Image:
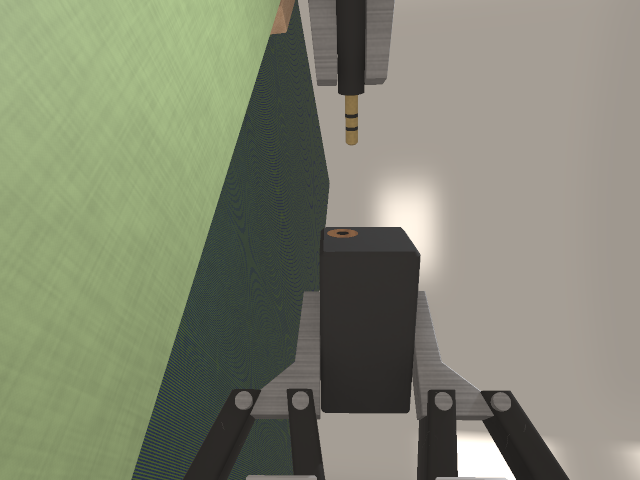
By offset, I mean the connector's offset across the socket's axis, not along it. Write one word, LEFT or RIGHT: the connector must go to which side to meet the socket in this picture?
LEFT
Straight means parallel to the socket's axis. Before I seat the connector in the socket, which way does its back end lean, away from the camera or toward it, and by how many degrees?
Toward the camera, by 16 degrees.
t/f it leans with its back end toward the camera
true
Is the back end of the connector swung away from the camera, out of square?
No
